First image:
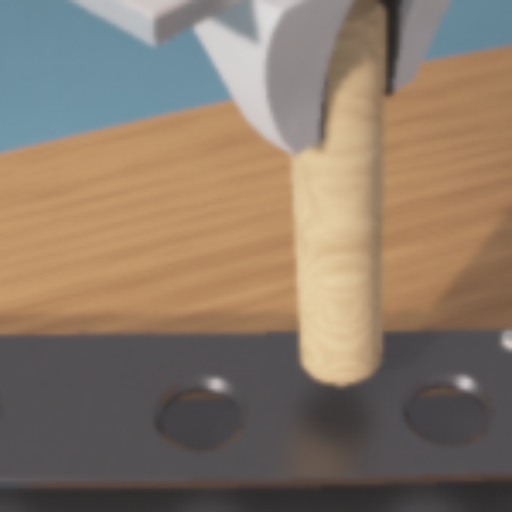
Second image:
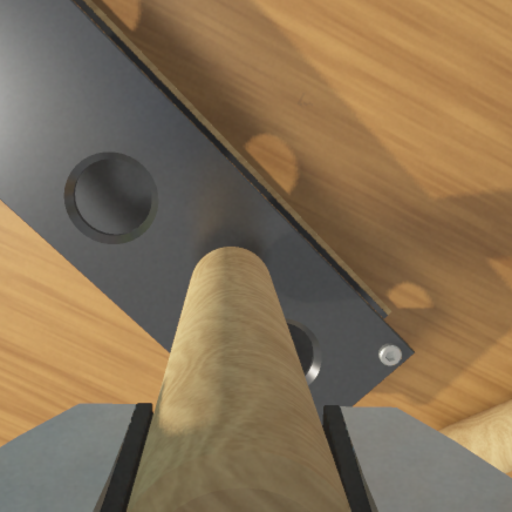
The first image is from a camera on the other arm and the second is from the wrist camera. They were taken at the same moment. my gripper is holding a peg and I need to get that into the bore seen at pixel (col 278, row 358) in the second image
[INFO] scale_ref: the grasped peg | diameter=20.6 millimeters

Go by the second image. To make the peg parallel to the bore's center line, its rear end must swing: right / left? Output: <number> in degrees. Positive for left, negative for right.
1
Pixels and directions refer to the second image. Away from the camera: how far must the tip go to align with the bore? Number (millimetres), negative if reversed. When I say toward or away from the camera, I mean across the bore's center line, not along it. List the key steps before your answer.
The second image: tip at (231, 284), bore at (278, 358)
The first image: tip at (341, 360), bore at (448, 409)
Let g be the gap along the axis, d the offset away from the second image's camera, and s the offset to the right in the second image
s ≈ -10.3 mm
In the second image it looks -20.4 mm out along the axis: 0.45 g + 0.89 d + 0.06 s = -20.4
In the first image it looks 7.0 mm out along the axis: 0.65 g - 0.27 d + 0.71 s = 7.0
Solving: g = 10.6 mm, d = -27.6 mm
Answer: 27.6
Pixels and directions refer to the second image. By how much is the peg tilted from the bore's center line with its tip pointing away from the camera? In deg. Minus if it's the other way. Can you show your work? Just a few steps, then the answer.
Tip at (231, 284)
50 mm back along its center line: (233, 354)
If it were straight, that would be at (233, 380)
The difference has a component of 25.2 px toward the camera
At about 5.38 px/mm, that's 25.2 / 5.38 = 4.7 mm
Its rear end leans asin(4.7 / 50) = 5° that way, so its tip points away from the camera
Answer: 5
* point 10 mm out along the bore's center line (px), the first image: (453, 384)
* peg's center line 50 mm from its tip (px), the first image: (338, 204)
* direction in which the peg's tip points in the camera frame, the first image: [-0.03, 0.75, 0.66]
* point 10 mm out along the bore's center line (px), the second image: (282, 375)
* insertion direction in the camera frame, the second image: [-0.04, -0.23, 0.97]
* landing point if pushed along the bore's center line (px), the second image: (230, 272)
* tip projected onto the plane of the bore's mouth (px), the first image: (339, 387)
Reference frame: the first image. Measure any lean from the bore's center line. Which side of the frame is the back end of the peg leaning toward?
Left
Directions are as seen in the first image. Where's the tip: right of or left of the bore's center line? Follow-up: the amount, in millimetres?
left, 29.4 mm
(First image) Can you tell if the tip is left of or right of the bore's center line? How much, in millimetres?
left, 29.4 mm
